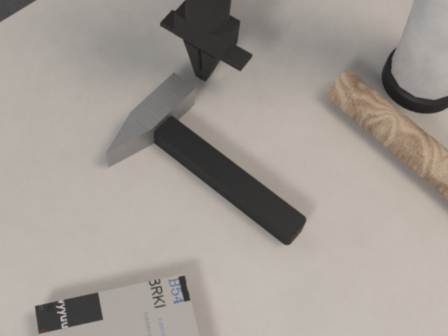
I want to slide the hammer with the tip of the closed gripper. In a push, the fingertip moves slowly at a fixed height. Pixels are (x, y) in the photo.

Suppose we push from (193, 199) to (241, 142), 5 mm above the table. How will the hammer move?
It slides, and turns counterclockwise by about 40° (seen from above).
